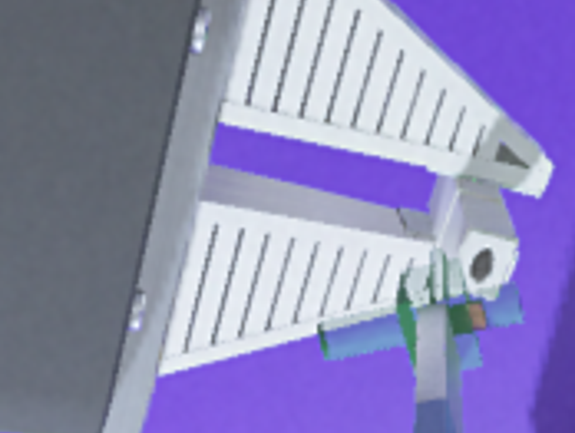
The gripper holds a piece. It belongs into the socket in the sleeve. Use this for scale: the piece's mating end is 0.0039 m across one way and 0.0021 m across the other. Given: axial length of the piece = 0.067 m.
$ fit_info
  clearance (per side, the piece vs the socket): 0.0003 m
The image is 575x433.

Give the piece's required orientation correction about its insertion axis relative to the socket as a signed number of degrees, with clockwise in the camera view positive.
32°

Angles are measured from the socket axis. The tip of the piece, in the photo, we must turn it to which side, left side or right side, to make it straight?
left

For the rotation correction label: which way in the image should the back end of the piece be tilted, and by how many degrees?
Right, 5°

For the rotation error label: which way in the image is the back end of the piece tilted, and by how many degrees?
Left, 5°

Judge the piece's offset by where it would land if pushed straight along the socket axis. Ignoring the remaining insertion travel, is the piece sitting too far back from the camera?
No.

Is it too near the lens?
Yes

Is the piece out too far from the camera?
No

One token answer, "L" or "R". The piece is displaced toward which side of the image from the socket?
L

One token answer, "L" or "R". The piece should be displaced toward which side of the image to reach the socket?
R

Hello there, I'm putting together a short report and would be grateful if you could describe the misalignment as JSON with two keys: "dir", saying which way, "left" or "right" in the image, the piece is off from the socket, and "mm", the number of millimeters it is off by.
{"dir": "left", "mm": 4.9}

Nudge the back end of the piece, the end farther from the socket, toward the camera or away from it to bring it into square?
Away from it

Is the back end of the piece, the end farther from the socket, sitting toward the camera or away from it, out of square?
Toward the camera

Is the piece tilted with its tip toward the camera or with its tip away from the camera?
It's tilted 3° with its tip away from the camera.
